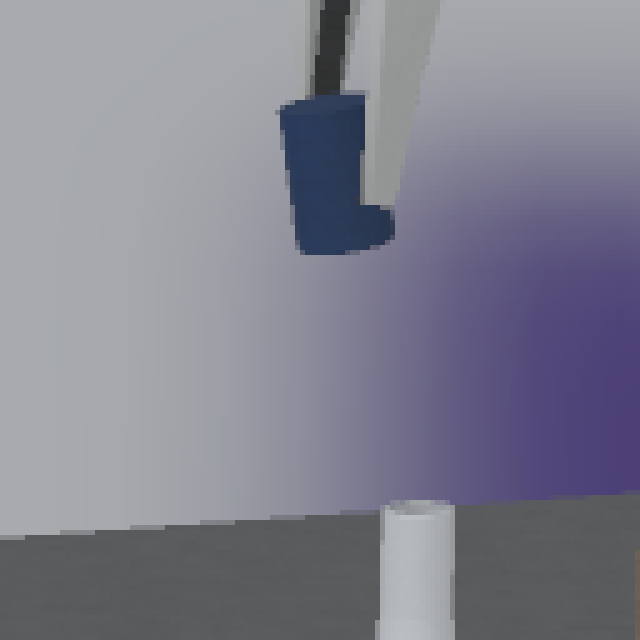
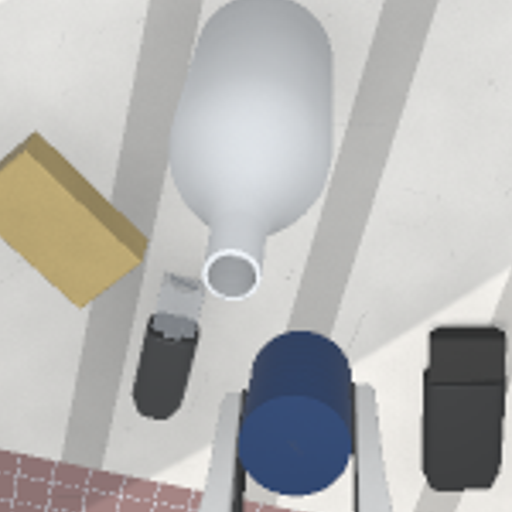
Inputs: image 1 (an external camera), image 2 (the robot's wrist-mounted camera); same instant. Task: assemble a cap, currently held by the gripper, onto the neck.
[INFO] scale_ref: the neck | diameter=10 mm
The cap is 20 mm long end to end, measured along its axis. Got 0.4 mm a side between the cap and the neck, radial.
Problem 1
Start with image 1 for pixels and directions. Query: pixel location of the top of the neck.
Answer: (418, 507)
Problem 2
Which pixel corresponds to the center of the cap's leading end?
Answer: (346, 243)
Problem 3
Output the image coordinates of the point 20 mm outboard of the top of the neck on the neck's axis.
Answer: (421, 363)
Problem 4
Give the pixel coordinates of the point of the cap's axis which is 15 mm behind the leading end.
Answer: (332, 139)
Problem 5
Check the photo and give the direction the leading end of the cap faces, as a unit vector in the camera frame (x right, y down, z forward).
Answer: [0.11, 0.99, 0.11]
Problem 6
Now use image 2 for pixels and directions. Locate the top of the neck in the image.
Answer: (231, 276)
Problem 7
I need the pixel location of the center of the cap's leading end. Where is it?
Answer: (301, 375)
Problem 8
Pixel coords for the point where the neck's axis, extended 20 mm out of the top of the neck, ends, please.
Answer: (221, 342)
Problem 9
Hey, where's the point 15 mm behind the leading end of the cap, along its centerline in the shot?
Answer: (296, 426)
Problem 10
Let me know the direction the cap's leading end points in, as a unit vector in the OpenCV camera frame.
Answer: [0.03, -0.35, 0.94]
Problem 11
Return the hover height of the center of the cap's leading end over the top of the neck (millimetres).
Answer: 35.7 mm
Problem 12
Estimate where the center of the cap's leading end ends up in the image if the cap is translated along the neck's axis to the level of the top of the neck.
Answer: (306, 250)
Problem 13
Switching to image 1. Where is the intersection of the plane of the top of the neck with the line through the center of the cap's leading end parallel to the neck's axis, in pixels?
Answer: (341, 496)
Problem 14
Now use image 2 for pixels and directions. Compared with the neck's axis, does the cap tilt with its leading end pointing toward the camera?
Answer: No
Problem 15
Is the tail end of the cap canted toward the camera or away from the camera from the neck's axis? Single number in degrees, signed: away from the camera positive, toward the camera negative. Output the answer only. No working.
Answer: -10
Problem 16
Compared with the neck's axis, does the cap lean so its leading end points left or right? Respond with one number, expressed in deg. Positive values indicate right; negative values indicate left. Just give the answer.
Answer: 2
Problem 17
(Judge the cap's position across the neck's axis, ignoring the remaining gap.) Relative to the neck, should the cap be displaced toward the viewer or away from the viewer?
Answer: Away from the viewer
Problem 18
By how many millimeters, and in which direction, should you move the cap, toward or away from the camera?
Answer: 6.4 mm away from the camera
